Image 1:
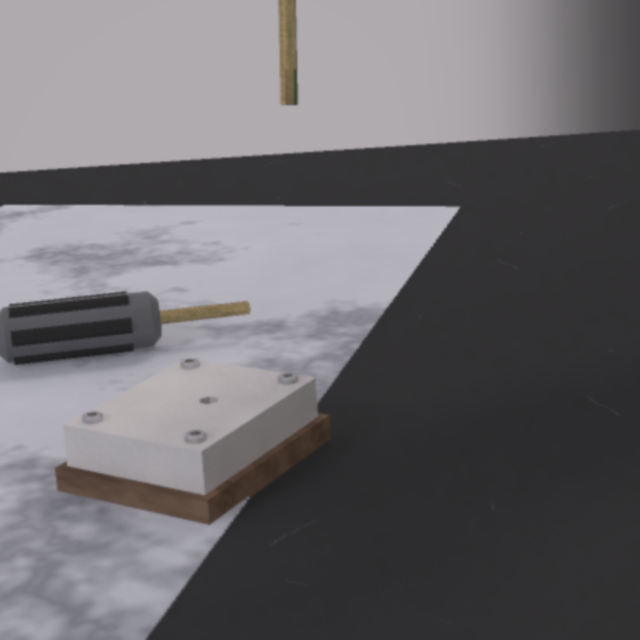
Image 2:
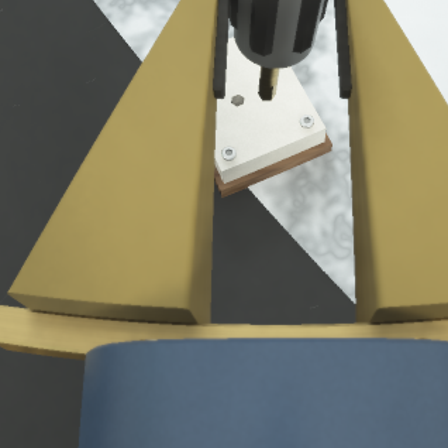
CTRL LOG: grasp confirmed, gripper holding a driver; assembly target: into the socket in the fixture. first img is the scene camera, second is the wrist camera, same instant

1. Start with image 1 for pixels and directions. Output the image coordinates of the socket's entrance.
[208, 400]

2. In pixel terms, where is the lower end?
[289, 105]

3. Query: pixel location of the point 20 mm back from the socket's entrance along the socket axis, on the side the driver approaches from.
[203, 329]

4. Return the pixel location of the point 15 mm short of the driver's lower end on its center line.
[288, 50]

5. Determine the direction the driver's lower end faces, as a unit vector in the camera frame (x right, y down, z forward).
[0.03, 0.99, 0.11]

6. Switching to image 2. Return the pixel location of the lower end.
[266, 94]

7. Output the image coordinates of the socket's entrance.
[237, 100]

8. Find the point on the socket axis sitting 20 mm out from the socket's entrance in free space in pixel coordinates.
[234, 73]

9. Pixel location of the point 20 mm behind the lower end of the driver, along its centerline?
[271, 60]

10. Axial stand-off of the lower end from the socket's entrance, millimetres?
73 mm

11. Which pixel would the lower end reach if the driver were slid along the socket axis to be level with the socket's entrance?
[272, 195]

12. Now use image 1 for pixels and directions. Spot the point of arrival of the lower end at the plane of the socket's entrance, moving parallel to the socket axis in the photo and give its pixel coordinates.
[304, 352]

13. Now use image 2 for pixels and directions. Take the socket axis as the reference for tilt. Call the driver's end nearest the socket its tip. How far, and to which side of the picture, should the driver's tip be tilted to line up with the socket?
4.1° to the right

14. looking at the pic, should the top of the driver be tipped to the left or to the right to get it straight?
left

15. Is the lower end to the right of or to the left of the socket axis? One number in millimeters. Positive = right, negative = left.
10

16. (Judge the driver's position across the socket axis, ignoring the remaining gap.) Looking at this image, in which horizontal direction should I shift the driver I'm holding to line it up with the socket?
To the left.

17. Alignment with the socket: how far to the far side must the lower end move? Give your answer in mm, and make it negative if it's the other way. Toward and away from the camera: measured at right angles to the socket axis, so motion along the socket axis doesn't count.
42

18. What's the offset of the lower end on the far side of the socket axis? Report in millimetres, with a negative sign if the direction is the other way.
-42

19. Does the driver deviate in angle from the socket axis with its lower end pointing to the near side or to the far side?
Far side

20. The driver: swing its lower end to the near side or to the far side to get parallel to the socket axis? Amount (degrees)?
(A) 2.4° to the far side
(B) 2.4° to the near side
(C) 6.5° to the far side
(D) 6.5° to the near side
D

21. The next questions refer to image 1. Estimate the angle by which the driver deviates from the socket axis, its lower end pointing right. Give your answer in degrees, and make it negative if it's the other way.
-2.6

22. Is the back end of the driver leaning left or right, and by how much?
Right, 2.6°

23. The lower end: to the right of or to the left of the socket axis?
Right

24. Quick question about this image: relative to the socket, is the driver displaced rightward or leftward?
It's displaced rightward.

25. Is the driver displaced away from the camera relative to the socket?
Yes

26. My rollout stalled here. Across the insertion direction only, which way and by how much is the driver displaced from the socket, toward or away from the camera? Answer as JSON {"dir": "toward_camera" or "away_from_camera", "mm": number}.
{"dir": "away_from_camera", "mm": 33}

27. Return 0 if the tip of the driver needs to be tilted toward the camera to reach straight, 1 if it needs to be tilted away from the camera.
1
